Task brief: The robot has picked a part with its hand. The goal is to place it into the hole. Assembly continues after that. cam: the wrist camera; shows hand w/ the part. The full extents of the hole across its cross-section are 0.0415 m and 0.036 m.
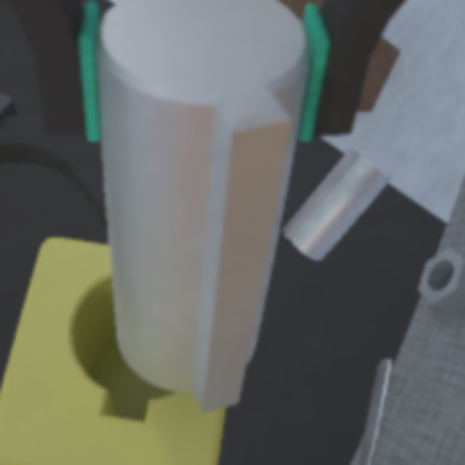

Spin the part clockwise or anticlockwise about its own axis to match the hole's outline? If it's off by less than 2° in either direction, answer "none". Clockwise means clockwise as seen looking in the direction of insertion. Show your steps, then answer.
Across its leading end, its midline runs from [125, 350] to [246, 316]
Matched to the hole, that would run from [124, 323] to [250, 341]
So it's rolled about 28° anticlockwise
So: clockwise
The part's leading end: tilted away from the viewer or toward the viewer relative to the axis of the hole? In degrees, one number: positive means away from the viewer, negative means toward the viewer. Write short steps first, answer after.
If it were straight, the part would be seen about 21° from end-on
It's seen about 32° from end-on
Its back end leans 32 - 21 = 11° away from the viewer, so its leading end points toward the viewer
So: -11
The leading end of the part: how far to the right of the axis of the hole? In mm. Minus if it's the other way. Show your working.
Leading end at [186, 333], hole at [141, 330]
Gap along the axis ≈ 4.7 mm
Pushed straight in, it lands at [186, 339]
Its miss has a component of 44.9 px to the right
Scale that way ≈ 3.93 px/mm
Offset = 44.9 / 3.93 = 11.4 mm
So: 11.4
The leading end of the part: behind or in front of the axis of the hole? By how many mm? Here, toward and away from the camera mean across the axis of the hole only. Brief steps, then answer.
Leading end at [186, 333], hole at [141, 330]
Gap along the axis ≈ 4.7 mm
Pushed straight in, it lands at [186, 339]
Its miss has a component of 10.3 px toward the viewer
Scale that way ≈ 3.63 px/mm
Offset = 10.3 / 3.63 = 2.8 mm
So: 2.8 mm in front
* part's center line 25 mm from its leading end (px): [190, 273]
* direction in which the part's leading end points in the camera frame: [-0.02, 0.73, 0.68]
